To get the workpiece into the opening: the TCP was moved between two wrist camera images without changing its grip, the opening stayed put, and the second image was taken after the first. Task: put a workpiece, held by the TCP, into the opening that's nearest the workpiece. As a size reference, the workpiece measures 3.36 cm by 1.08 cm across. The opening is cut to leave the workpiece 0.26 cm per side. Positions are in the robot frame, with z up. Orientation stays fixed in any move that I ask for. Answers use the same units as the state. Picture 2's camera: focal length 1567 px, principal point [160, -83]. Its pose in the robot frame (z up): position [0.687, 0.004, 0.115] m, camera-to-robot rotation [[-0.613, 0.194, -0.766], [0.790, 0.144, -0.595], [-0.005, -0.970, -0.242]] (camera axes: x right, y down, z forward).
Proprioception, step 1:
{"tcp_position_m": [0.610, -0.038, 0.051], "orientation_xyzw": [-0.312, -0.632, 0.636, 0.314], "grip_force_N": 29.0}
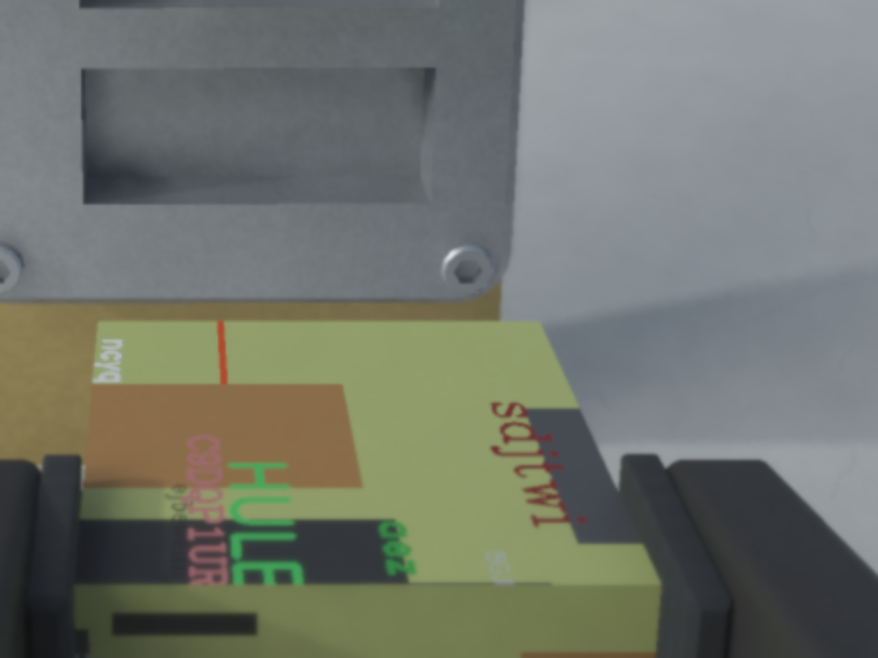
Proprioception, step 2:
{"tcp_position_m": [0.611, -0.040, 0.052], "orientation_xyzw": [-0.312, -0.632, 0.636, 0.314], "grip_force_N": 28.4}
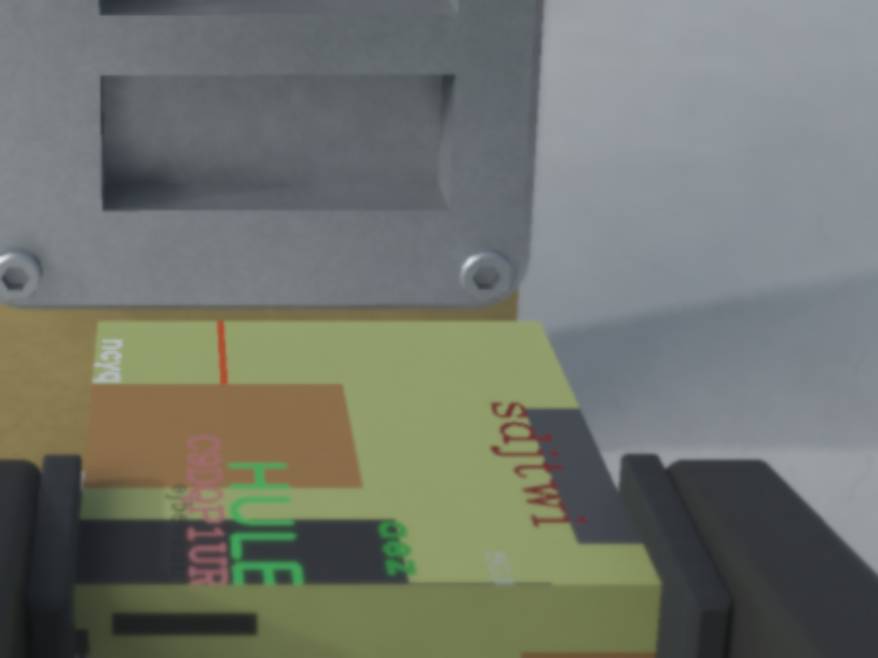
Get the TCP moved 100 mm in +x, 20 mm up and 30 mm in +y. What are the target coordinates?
[0.711, -0.010, 0.072]
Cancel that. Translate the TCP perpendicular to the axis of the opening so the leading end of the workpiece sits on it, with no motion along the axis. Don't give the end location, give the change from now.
[0.000, 0.000, -0.002]
